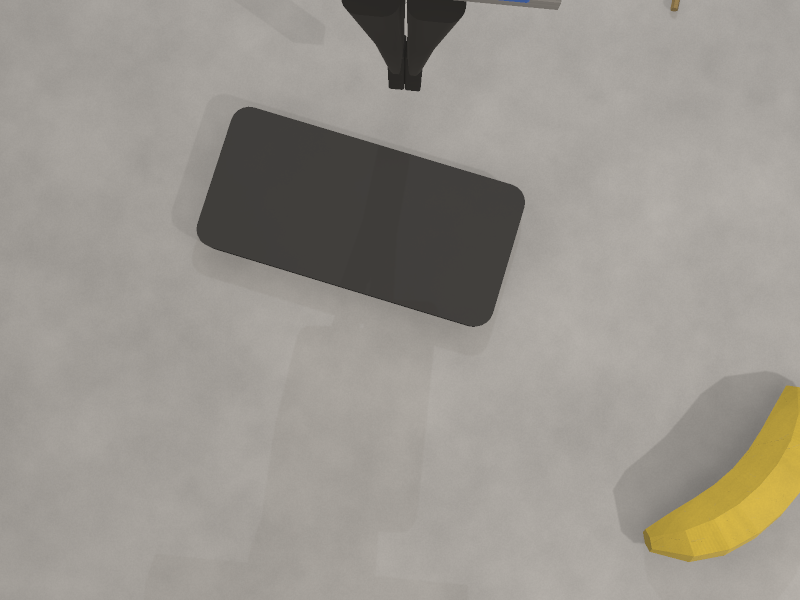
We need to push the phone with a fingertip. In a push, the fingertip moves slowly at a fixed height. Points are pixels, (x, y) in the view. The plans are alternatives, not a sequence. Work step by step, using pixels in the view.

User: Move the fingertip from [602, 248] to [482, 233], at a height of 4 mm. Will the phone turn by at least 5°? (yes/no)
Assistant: Center of mass: [361, 217]
The line of the push goes through the center of mass.
That leaves almost no lever to turn it.
Answer: no

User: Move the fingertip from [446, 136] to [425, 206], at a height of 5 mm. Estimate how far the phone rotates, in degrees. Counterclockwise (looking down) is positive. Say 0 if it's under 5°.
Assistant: Center of mass: [361, 217]
Looking along the push, its line passes 31 mm left of the center of mass.
Pushing on the left turns it clockwise.
Answer: -15

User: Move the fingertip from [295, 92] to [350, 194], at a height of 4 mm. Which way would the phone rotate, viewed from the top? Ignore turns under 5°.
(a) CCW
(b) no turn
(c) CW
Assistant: Center of mass: [361, 217]
The line of the push goes through the center of mass.
The fingertip meets that side 45° from head-on, so it slides along it, and the force ends up right of the center of mass.
That turns it counterclockwise.
Answer: a
